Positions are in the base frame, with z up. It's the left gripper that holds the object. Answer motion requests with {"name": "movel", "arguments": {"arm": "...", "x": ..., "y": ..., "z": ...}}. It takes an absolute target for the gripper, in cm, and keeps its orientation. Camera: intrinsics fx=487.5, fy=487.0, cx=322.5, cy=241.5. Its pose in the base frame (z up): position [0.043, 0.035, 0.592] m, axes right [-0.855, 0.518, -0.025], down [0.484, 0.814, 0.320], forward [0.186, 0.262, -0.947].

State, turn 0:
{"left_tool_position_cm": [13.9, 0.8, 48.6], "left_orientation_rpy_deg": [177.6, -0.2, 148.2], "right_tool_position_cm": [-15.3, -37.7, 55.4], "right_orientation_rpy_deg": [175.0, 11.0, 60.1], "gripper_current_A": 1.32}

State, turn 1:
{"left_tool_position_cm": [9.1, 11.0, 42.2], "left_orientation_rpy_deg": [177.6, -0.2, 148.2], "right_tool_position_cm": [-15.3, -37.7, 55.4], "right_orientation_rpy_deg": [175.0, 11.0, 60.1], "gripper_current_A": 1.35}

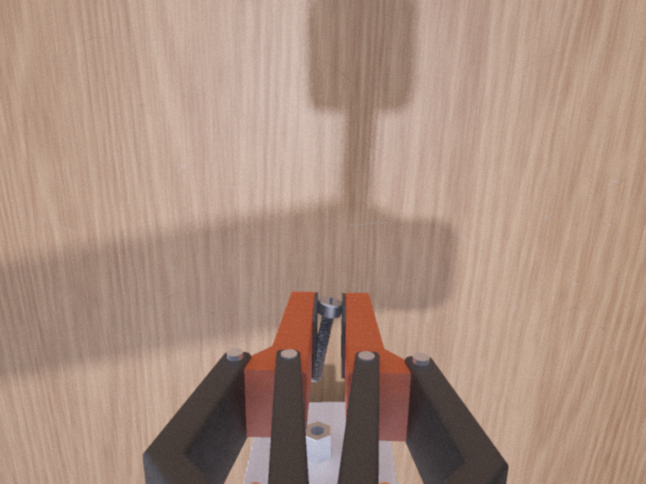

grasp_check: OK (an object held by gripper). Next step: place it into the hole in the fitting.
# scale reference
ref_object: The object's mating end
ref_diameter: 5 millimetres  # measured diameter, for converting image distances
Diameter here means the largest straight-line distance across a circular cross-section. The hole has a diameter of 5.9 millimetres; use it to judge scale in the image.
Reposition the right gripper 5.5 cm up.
{"name": "movel", "arguments": {"arm": "right", "x": -15.3, "y": -37.7, "z": 60.9}}
